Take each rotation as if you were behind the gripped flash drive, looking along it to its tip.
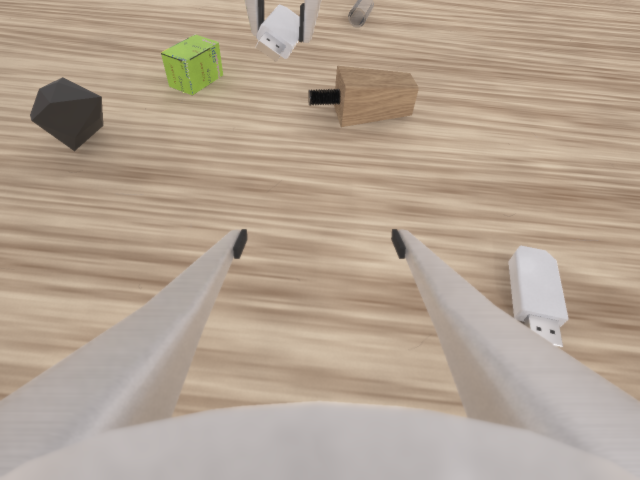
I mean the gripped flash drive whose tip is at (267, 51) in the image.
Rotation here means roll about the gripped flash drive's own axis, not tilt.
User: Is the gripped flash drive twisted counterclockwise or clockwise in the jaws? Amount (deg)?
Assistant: Counterclockwise, 28°
